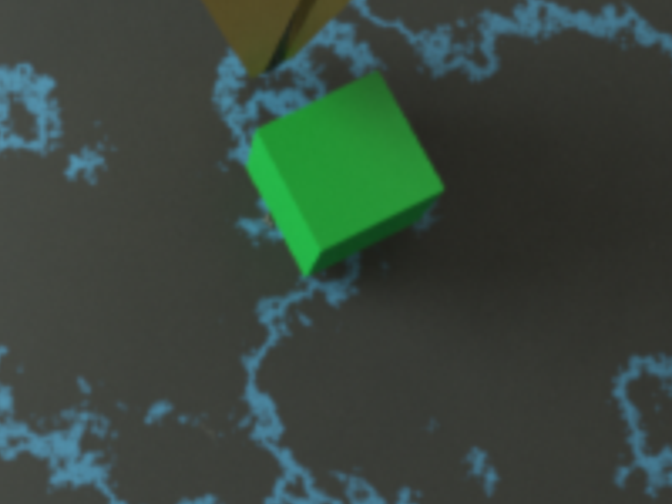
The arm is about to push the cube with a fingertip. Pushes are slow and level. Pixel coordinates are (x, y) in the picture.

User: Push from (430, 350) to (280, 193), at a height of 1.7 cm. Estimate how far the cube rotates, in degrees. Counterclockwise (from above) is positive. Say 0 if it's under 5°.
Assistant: -34
